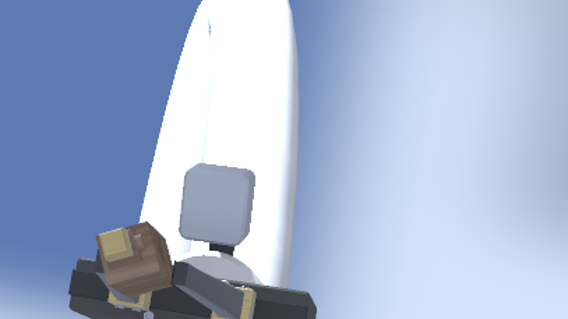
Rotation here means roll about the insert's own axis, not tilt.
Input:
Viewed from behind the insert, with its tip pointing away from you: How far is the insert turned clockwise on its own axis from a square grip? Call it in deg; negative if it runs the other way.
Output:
24.2
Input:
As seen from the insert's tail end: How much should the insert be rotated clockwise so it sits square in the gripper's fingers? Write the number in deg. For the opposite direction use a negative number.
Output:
-24.2
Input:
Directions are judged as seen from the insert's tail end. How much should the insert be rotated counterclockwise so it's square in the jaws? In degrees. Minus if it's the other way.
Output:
24.2
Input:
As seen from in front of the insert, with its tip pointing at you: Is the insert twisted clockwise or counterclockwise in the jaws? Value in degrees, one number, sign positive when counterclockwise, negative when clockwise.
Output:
24.2
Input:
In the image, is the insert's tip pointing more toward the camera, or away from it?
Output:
Toward
